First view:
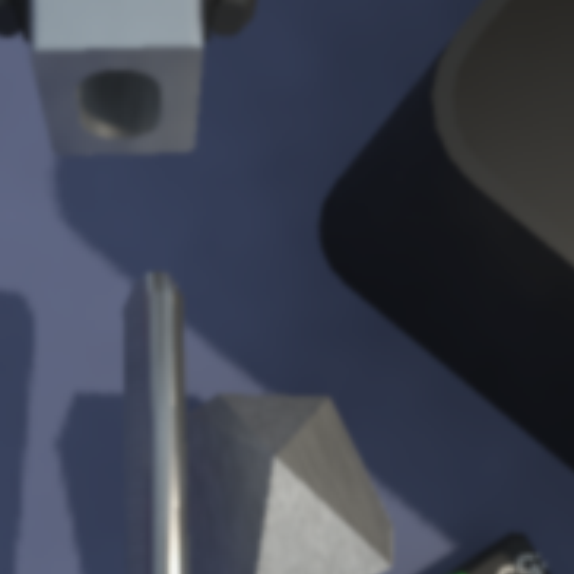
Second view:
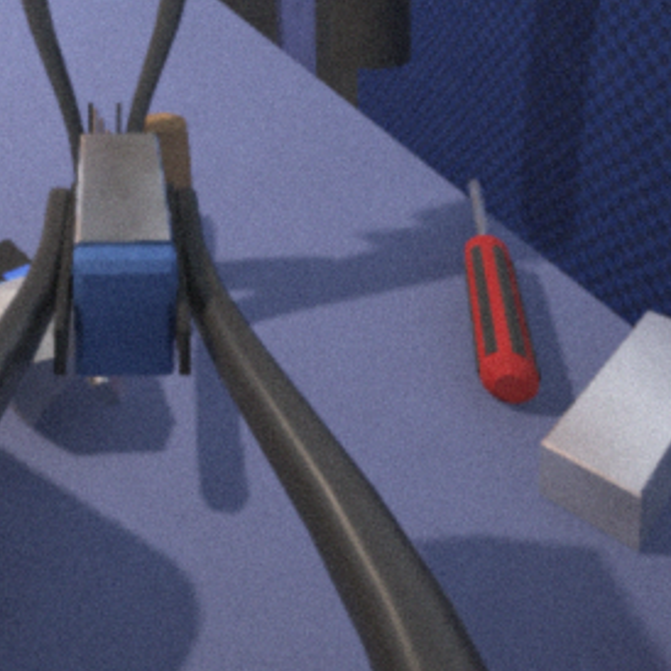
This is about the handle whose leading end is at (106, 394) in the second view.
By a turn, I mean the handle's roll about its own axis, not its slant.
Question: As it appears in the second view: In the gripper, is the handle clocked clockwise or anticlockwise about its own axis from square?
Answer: anticlockwise
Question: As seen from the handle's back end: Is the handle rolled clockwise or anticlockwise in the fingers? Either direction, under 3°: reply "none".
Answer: clockwise
